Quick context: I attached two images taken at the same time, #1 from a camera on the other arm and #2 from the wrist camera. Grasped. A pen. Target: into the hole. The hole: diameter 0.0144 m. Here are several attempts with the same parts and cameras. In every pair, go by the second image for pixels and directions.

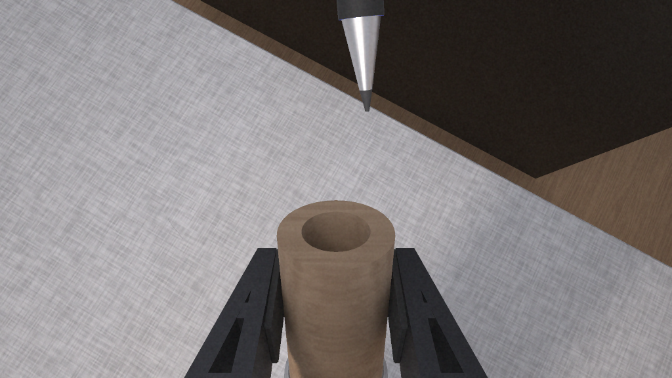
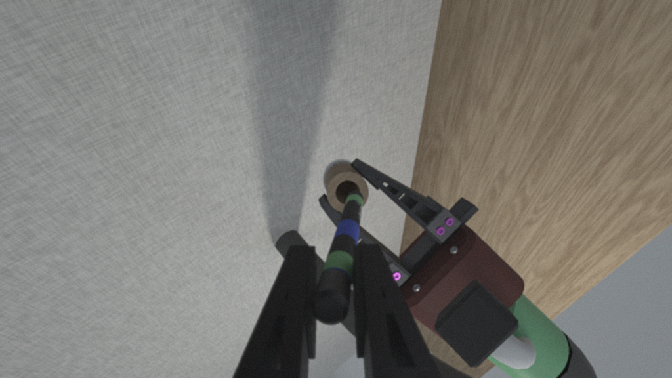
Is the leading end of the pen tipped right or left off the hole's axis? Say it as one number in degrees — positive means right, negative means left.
8

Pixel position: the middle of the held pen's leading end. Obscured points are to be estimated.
(356, 192)

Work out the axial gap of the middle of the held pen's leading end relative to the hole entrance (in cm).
2.49 cm

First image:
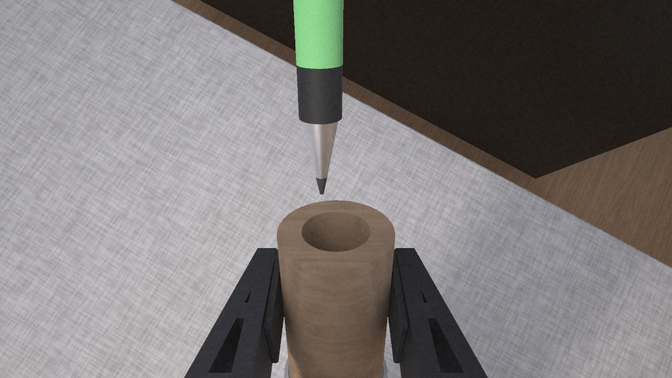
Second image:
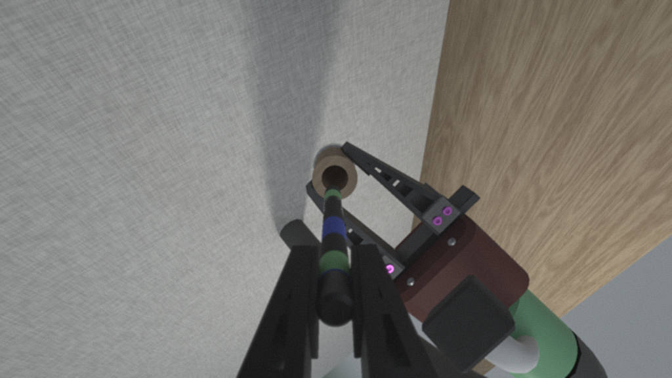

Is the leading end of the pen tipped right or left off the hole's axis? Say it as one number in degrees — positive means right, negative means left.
0

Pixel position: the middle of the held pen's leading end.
(332, 186)

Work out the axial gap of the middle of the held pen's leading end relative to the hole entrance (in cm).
0.92 cm

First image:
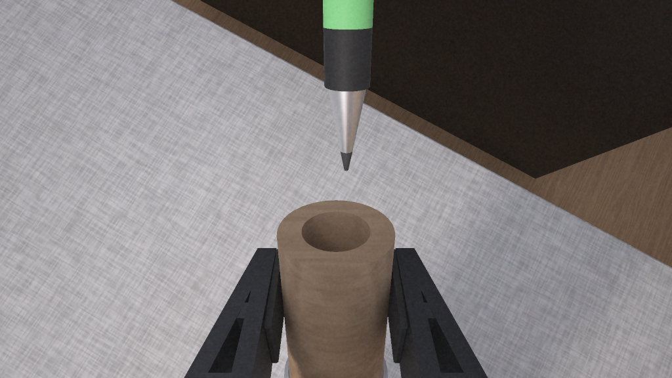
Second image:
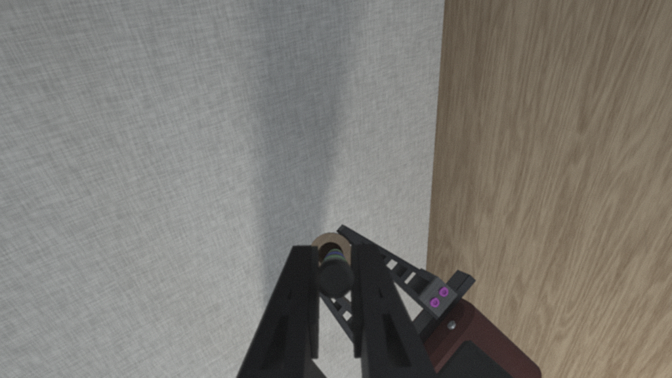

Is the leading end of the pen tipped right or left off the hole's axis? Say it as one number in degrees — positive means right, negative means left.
0

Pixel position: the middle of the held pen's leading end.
(335, 255)

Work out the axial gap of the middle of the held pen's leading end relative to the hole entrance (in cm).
1.49 cm

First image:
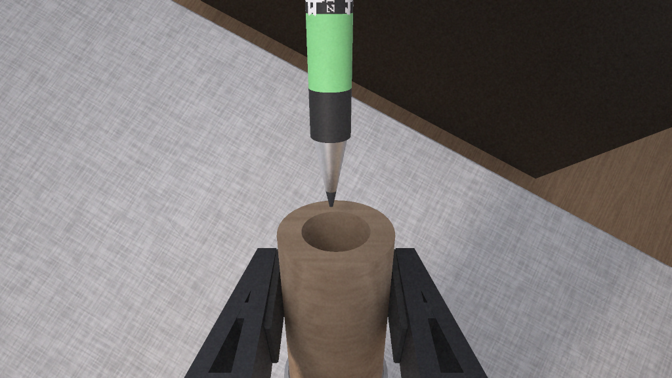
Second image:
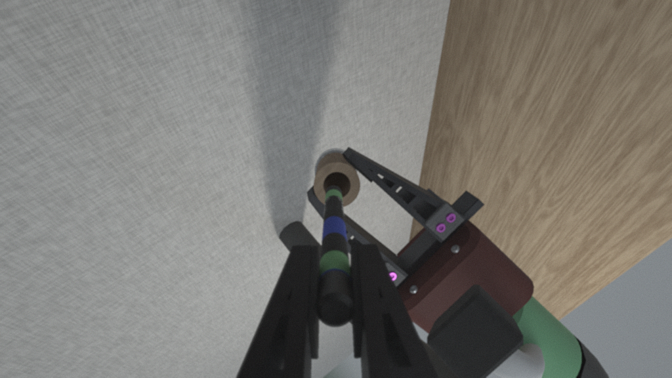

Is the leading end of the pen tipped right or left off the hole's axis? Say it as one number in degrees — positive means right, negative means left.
0

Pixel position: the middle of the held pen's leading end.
(333, 186)

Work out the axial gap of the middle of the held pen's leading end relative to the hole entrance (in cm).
0.49 cm

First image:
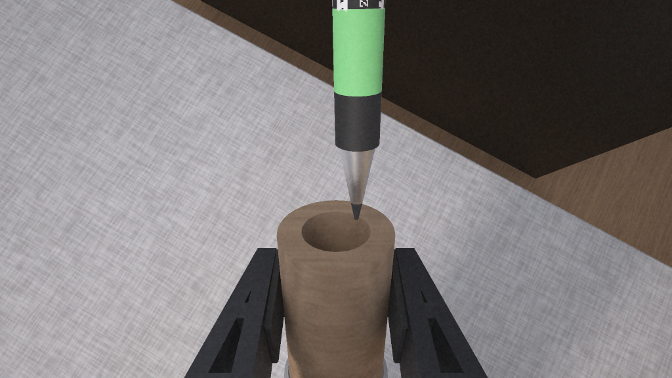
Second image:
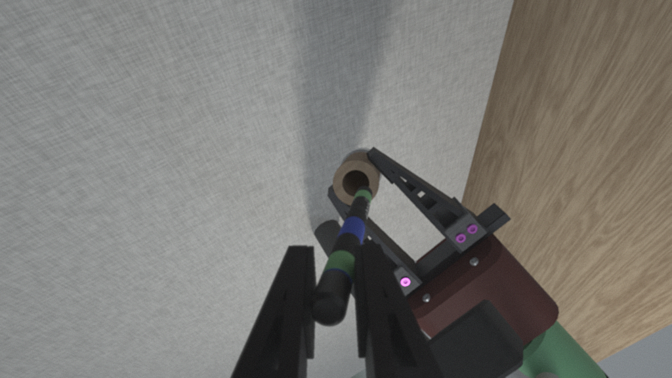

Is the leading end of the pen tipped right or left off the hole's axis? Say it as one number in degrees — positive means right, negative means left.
1

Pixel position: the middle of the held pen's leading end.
(366, 187)

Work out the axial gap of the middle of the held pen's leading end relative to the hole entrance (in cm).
0.59 cm
